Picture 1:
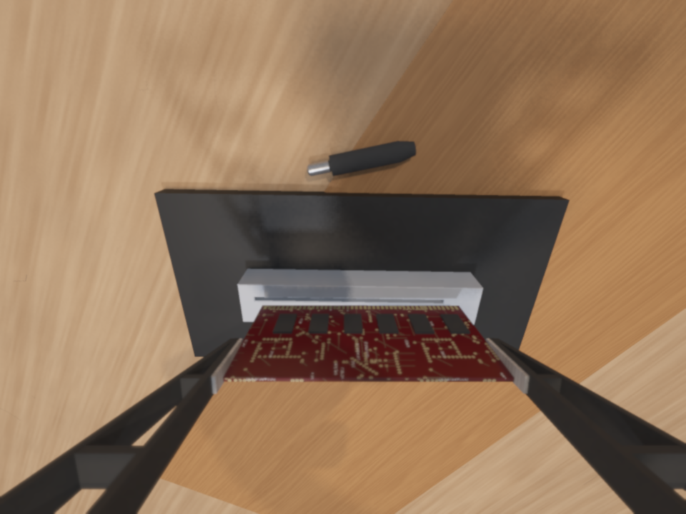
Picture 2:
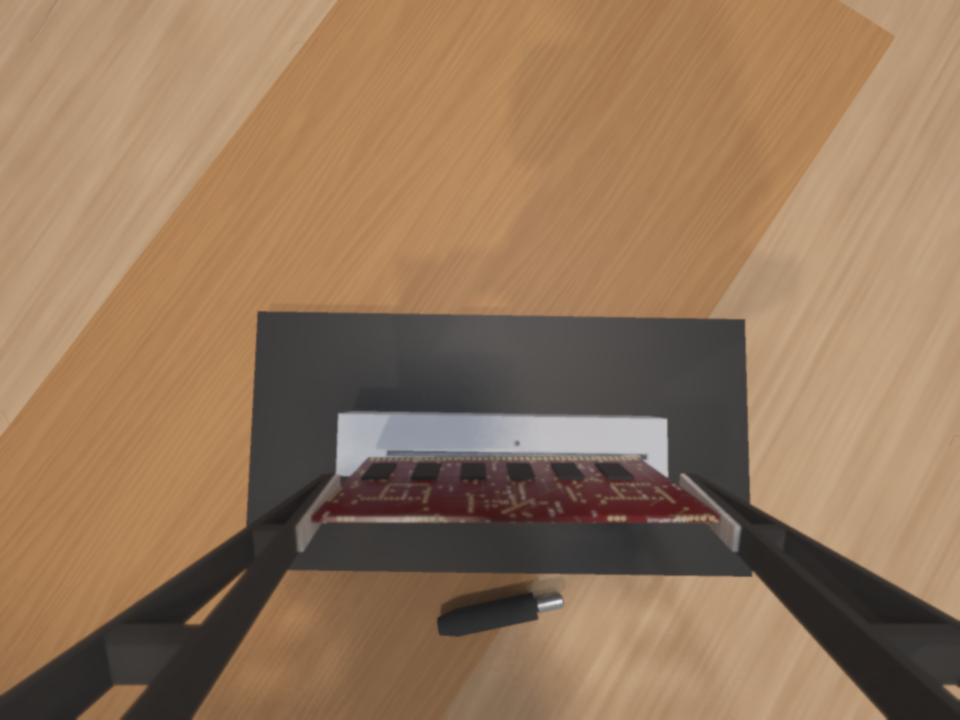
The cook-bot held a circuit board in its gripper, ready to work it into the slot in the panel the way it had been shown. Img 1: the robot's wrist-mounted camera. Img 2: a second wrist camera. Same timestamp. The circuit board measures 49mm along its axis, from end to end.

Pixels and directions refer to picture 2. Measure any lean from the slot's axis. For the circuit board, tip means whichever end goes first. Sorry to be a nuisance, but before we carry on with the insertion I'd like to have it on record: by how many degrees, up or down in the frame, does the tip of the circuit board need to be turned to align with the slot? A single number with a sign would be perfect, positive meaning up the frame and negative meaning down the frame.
-6°

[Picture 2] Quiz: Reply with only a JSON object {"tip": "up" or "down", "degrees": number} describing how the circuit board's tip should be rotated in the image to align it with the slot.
{"tip": "down", "degrees": 6}

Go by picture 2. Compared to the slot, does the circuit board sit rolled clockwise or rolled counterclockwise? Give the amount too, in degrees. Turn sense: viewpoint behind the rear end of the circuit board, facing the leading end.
1° counterclockwise

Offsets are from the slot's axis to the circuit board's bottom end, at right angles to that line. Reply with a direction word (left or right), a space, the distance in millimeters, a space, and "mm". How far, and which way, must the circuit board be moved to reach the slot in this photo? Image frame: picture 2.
right 5.1 mm

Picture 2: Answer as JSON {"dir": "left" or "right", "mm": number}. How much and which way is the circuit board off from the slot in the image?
{"dir": "left", "mm": 5.1}

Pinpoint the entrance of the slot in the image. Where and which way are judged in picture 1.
(349, 300)

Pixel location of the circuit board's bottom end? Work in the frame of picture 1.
(360, 306)

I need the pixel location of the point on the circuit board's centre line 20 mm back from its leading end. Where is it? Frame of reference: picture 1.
(363, 330)

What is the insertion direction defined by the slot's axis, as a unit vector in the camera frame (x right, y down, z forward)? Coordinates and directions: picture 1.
[0.00, -0.42, 0.91]

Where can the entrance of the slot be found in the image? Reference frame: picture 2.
(517, 455)

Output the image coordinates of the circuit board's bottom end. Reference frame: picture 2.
(503, 459)

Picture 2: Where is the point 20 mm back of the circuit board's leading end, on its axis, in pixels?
(507, 478)

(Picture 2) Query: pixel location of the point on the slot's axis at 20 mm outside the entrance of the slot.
(523, 465)

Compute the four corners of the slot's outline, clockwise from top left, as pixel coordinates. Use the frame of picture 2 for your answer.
(392, 450), (641, 454), (642, 460), (391, 456)

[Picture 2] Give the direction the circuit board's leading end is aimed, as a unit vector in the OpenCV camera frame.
[0.00, -0.04, 1.00]

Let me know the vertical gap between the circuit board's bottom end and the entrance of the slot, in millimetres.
5.7

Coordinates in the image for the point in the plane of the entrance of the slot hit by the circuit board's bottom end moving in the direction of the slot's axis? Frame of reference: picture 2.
(502, 456)

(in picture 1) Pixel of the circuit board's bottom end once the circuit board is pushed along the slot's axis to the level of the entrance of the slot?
(359, 299)

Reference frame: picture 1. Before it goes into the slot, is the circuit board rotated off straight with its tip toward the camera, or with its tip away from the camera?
It's rotated with its tip away from the camera.

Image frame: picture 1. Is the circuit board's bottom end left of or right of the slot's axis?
Right
